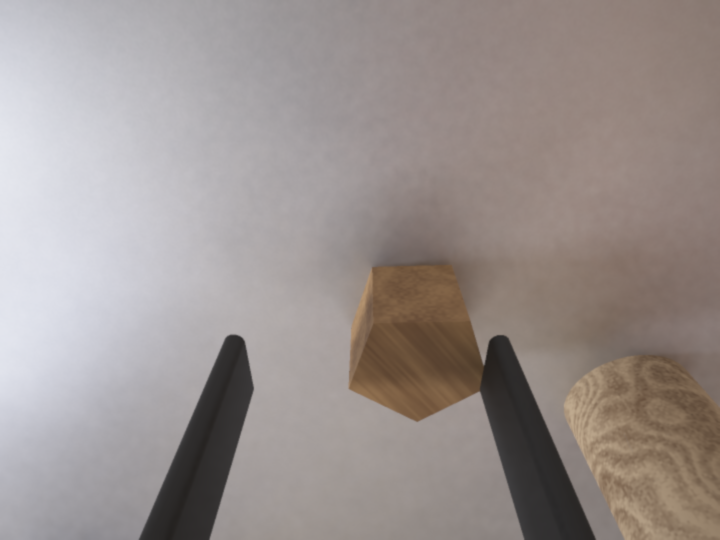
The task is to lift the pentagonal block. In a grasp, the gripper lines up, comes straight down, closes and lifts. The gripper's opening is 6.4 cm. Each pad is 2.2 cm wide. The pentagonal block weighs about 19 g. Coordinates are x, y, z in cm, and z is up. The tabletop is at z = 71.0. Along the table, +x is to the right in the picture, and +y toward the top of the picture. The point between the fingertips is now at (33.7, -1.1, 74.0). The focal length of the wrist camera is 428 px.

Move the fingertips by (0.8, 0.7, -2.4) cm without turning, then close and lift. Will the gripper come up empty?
No

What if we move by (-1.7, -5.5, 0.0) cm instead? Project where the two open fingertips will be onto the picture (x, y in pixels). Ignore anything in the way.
(220, 483) and (408, 484)

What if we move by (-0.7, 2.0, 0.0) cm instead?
(212, 306) and (468, 306)

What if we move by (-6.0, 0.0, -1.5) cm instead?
(66, 328) and (274, 328)

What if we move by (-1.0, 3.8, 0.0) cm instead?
(186, 242) and (466, 241)
